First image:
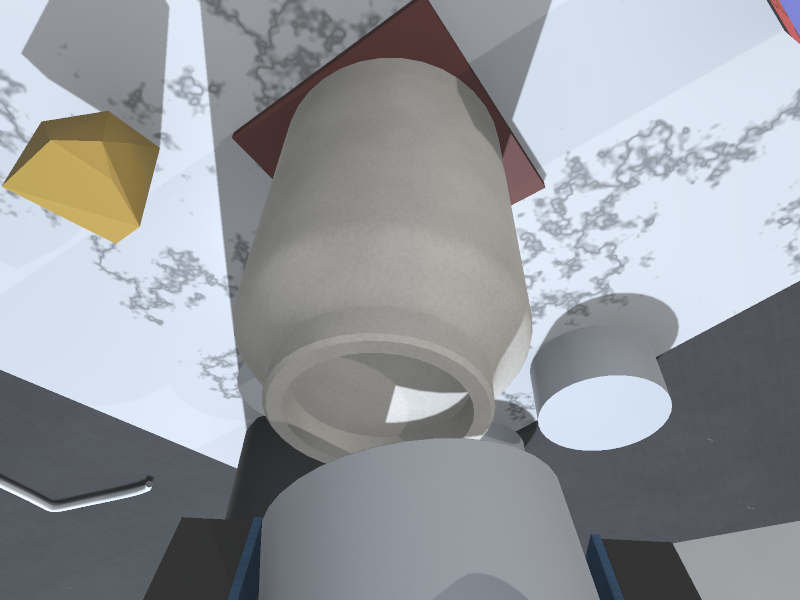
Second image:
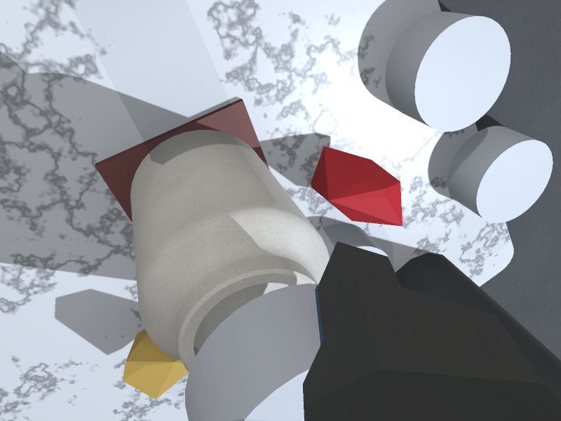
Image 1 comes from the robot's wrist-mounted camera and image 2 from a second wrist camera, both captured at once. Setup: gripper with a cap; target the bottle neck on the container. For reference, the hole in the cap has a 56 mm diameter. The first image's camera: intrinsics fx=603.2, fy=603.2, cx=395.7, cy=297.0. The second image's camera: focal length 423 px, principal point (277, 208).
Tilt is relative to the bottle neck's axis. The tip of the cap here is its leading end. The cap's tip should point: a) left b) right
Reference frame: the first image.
b
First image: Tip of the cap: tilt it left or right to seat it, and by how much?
Right by 8.5°
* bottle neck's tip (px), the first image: (378, 415)
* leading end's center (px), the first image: (413, 521)
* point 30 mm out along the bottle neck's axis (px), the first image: (370, 540)
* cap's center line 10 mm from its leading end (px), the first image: (421, 571)
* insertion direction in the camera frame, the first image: [0.03, -0.70, 0.72]
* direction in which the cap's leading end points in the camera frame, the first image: [-0.12, -0.69, 0.72]
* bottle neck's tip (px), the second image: (257, 334)
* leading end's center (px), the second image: (289, 375)
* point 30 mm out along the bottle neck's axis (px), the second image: (286, 407)
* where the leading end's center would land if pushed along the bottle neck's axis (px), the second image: (263, 315)
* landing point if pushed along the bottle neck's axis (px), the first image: (414, 415)
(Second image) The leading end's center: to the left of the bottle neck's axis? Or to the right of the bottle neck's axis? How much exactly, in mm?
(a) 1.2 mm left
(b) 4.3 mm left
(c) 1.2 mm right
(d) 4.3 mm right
d
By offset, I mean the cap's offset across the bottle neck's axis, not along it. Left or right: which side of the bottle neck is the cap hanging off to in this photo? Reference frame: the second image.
right
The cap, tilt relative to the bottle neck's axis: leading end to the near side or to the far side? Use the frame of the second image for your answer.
far side
